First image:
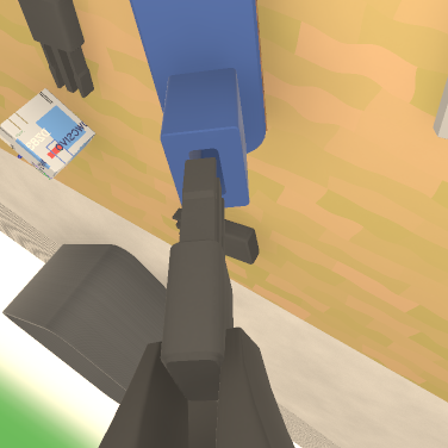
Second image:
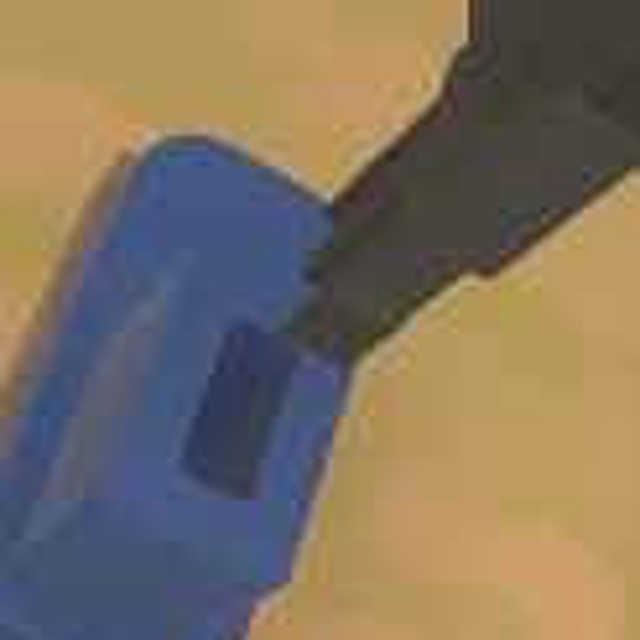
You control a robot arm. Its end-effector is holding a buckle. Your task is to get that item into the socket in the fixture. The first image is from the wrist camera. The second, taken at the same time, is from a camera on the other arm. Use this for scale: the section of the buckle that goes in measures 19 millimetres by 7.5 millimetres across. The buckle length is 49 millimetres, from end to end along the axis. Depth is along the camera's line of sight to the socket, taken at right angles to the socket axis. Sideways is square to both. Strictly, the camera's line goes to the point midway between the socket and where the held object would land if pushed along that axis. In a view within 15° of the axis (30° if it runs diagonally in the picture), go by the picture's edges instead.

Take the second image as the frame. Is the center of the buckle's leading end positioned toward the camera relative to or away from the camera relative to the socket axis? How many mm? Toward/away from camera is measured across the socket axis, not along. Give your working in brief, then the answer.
The second image: tip at [335, 285], socket at [241, 408]
The first image: tip at [205, 182], socket at [208, 174]
Let g be the gap along the axis, d the offset away from the second image's camera, and s the offset downward in the second image
s ≈ -3.2 mm
In the second image it looks 15.2 mm out along the axis: 0.56 g + 0.83 d + 0.01 s = 15.2
In the first image it looks 2.1 mm out along the axis: 0.72 g - 0.67 d + 0.18 s = 2.1
Solving: g = 12.8 mm, d = 9.7 mm
Answer: away, 9.7 mm
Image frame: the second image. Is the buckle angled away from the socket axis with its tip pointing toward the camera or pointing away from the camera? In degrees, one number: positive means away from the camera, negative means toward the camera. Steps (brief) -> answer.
Tip at [335, 285]
30 mm back along its center line: [499, 141]
If it were straight, that would be at [499, 141]
The difference has a component of 0.0 px away from the camera
At about 7.85 px/mm, that's 0.0 / 7.85 = 0.0 mm
Its back end leans asin(0.0 / 30) = 0° that way
Answer: 0
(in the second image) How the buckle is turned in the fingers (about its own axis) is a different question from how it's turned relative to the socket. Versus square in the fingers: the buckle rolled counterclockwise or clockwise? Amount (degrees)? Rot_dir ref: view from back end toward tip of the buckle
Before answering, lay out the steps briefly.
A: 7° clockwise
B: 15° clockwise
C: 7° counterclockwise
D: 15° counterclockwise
Across its tip, its midline runs from [303, 267] to [366, 303]
Square in the fingers, that would run from [302, 276] to [368, 295]
So it's rolled about 15° clockwise
Answer: B
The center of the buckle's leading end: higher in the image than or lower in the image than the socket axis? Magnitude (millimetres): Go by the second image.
higher, 3.2 mm
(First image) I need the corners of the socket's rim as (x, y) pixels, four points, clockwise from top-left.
[187, 150], [217, 147], [226, 194], [199, 197]
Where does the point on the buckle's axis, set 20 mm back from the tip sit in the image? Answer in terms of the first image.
[204, 247]
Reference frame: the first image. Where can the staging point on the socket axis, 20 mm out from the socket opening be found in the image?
[207, 228]
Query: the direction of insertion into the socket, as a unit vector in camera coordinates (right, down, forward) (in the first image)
[0.00, -0.73, 0.68]
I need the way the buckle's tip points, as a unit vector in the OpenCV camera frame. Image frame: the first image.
[0.00, -0.73, 0.68]
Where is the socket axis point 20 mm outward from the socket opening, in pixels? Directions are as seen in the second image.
[332, 331]
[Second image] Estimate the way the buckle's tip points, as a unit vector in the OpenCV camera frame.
[-0.47, 0.37, 0.80]
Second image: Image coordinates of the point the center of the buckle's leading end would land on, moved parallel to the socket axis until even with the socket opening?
[278, 336]
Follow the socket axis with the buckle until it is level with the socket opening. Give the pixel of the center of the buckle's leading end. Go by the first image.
[206, 148]
